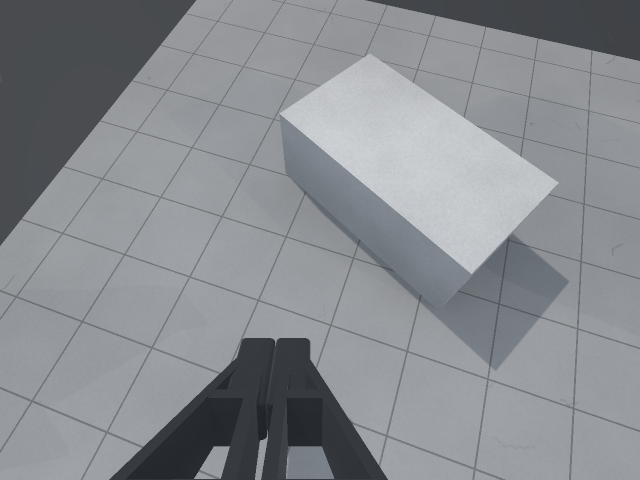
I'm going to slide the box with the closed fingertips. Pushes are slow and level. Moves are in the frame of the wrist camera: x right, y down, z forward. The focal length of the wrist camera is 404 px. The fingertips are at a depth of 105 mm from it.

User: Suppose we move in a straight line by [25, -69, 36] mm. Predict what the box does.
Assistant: It slides, and turns clockwise by about 35° (seen from above).
